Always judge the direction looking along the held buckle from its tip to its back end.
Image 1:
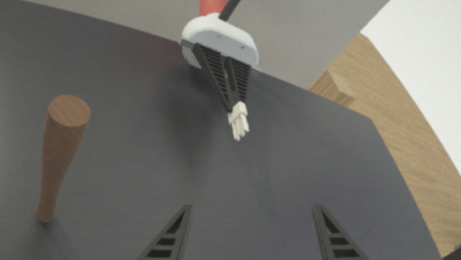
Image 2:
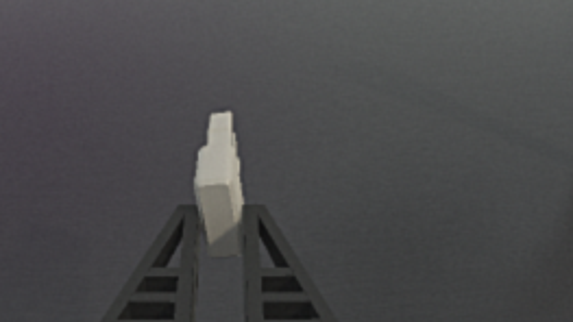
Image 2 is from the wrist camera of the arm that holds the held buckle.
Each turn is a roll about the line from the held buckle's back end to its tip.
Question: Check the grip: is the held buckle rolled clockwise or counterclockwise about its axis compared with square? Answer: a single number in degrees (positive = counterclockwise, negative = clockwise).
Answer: -8
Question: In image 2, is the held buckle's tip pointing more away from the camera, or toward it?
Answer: away
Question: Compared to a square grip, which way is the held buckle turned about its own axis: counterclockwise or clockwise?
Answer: clockwise
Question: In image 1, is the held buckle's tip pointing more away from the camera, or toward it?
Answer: toward
